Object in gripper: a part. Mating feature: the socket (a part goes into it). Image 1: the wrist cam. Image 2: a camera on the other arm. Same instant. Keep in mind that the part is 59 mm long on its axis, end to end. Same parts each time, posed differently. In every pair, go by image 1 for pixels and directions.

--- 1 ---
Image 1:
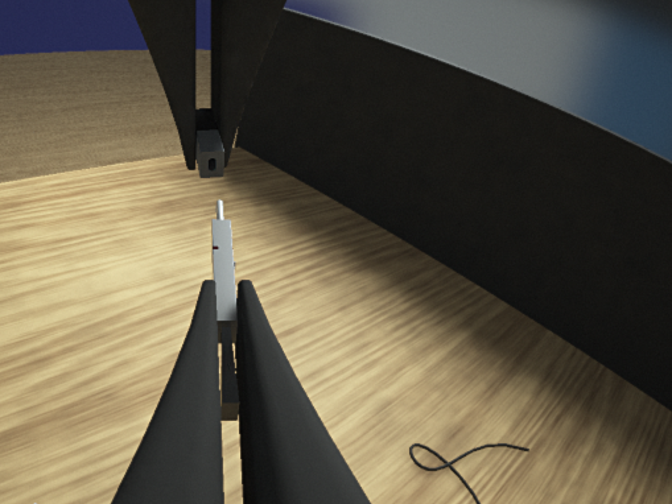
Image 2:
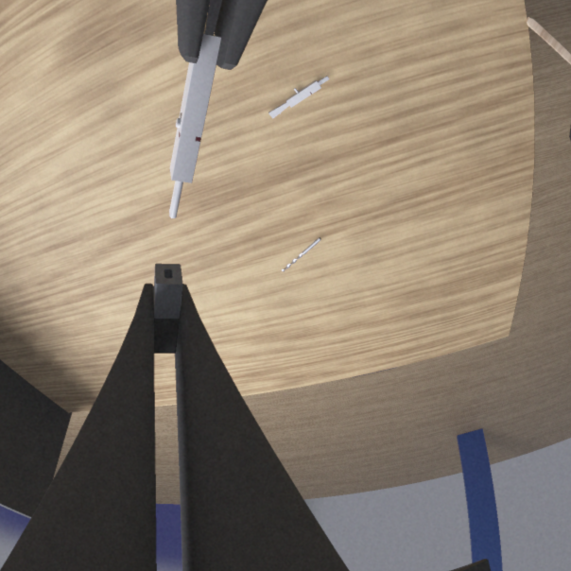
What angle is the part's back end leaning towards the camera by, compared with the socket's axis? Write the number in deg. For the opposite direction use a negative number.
1.6
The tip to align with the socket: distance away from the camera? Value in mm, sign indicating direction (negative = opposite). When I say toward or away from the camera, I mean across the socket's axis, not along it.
-2.0
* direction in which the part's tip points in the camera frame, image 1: [-0.02, -0.67, 0.75]

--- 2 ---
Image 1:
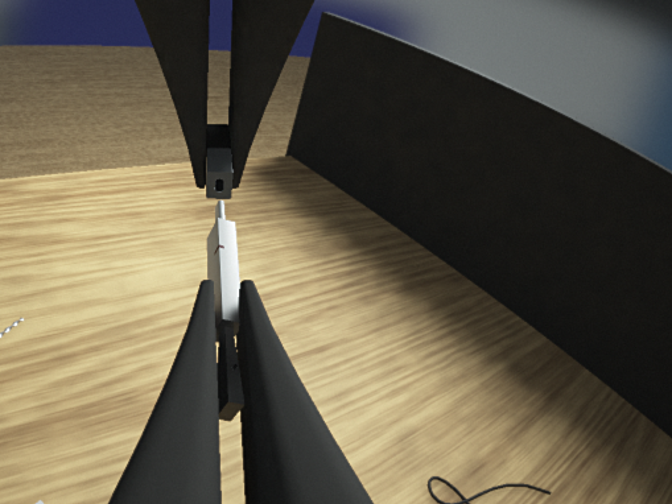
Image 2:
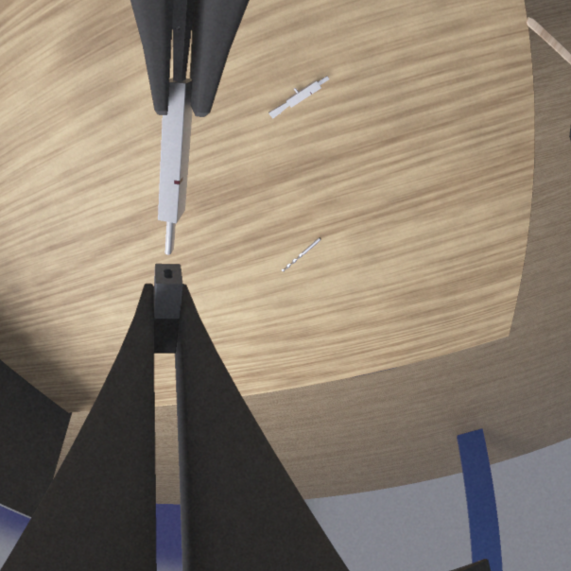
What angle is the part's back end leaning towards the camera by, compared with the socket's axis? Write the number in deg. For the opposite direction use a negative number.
0.1
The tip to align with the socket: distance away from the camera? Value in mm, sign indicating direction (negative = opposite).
-2.5
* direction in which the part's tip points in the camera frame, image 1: [-0.02, -0.67, 0.75]
